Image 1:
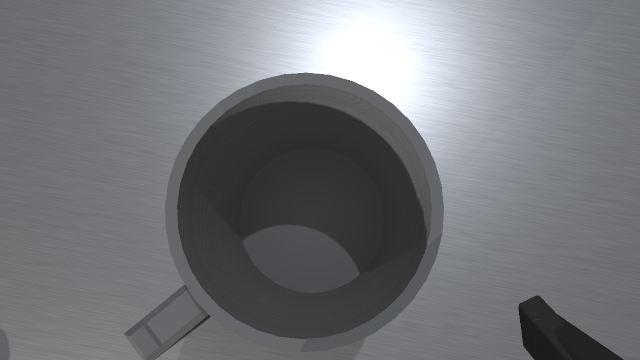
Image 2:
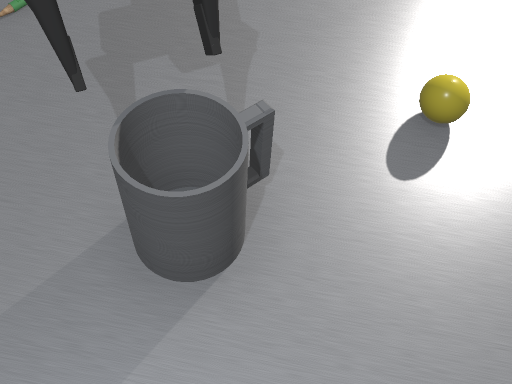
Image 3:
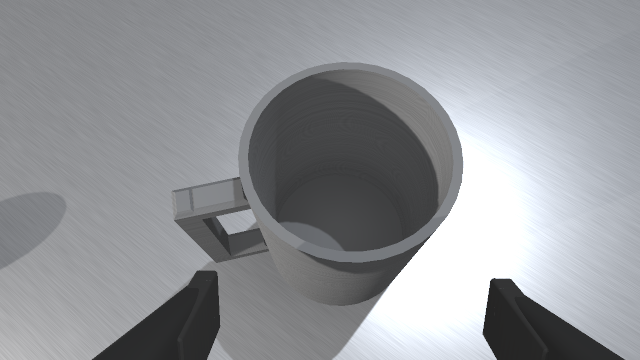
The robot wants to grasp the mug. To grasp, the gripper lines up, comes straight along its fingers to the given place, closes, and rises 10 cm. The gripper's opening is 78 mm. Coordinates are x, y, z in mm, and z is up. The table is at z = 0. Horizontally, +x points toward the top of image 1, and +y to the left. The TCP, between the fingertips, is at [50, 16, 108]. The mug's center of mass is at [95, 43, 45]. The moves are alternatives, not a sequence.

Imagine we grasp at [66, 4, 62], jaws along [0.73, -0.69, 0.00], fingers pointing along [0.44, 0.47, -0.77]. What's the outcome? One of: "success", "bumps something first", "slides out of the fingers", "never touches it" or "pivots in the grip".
never touches it

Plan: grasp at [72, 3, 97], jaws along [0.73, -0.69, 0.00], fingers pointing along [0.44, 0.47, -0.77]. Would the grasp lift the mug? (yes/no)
no
